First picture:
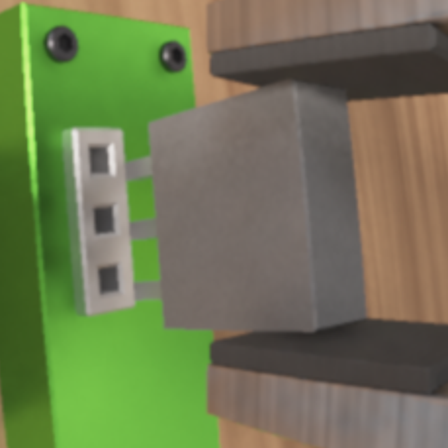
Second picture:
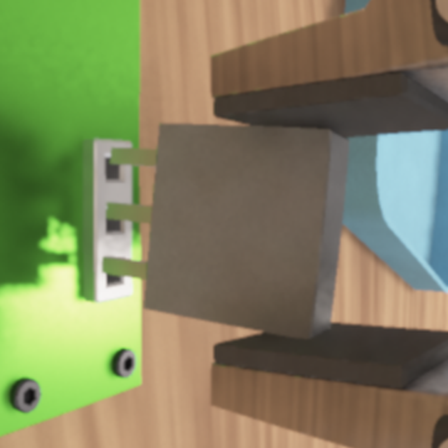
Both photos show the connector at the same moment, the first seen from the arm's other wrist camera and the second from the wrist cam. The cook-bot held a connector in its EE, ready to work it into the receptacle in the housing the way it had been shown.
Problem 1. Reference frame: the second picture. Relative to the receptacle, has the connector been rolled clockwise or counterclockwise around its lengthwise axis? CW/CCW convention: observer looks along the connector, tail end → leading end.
Clockwise
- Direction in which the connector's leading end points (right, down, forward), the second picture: [-0.85, -0.11, 0.51]
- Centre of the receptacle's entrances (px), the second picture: (115, 220)
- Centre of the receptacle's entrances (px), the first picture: (106, 220)
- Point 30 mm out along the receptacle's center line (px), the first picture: (293, 210)

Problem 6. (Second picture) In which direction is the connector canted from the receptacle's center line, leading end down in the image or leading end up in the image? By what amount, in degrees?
Up, 4 deg

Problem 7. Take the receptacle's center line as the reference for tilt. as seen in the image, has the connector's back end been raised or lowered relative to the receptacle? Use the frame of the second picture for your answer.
it's been lowered.
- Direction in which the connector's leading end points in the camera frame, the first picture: [-0.61, 0.11, 0.78]
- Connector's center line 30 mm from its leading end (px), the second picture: (306, 232)
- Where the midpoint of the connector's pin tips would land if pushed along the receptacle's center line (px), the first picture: (126, 231)
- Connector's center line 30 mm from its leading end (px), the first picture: (308, 206)
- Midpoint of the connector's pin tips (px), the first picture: (136, 231)

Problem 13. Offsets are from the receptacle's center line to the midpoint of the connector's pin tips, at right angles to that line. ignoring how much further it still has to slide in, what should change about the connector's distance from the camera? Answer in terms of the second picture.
make it farther
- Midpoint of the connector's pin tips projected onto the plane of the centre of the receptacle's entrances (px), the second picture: (100, 209)
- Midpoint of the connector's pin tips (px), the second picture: (110, 210)
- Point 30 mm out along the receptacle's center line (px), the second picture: (294, 229)

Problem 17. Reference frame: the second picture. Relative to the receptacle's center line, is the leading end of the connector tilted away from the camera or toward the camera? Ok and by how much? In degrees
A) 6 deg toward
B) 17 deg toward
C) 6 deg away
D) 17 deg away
A

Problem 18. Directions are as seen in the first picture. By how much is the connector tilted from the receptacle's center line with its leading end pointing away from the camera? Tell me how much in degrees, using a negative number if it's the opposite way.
6

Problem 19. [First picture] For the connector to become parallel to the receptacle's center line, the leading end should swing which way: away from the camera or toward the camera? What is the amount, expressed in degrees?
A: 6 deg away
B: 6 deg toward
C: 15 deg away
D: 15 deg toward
B
